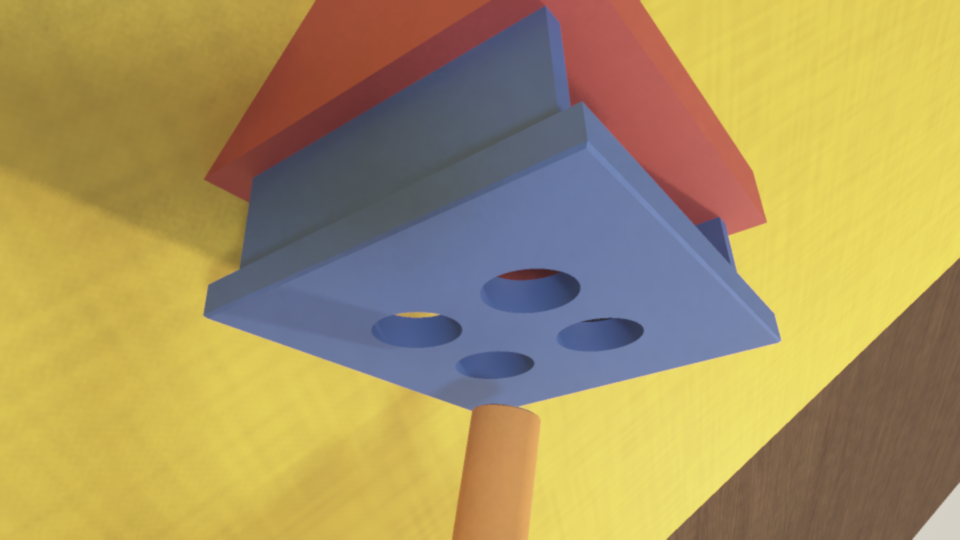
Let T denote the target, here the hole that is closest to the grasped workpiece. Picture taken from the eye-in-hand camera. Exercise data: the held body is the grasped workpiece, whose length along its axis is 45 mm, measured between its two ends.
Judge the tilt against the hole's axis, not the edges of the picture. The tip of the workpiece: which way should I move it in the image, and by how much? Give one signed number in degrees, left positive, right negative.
11°
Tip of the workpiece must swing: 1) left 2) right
1
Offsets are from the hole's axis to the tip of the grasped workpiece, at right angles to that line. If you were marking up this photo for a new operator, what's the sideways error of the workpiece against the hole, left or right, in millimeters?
Right, 1.4 mm
